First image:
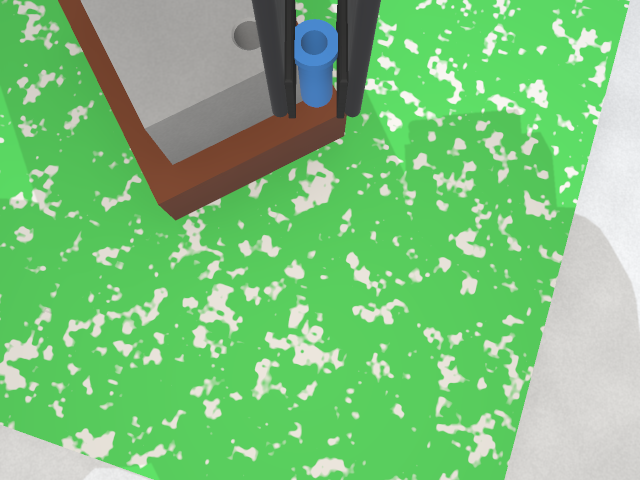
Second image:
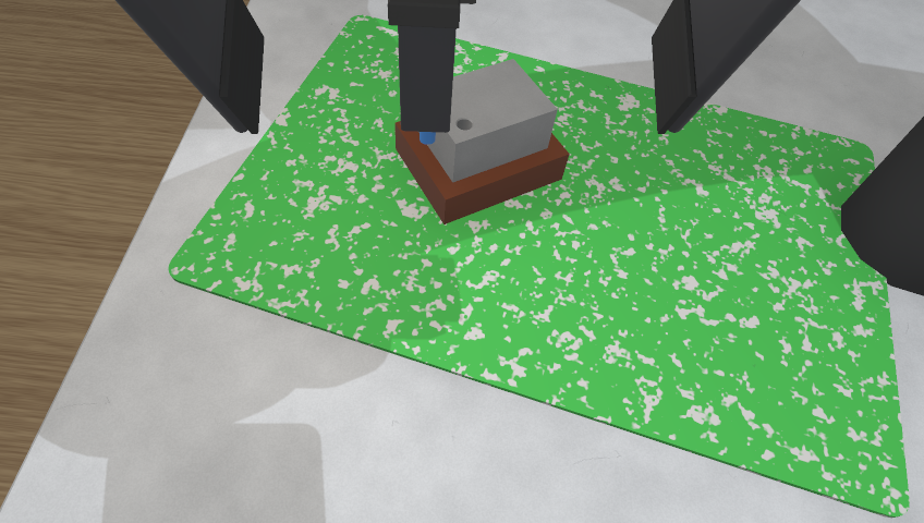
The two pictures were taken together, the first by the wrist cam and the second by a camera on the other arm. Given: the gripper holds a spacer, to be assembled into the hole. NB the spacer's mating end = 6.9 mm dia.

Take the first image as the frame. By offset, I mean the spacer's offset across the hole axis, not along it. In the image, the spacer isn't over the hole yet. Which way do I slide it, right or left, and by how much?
Left, 13.5 mm
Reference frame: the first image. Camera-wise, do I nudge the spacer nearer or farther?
farther
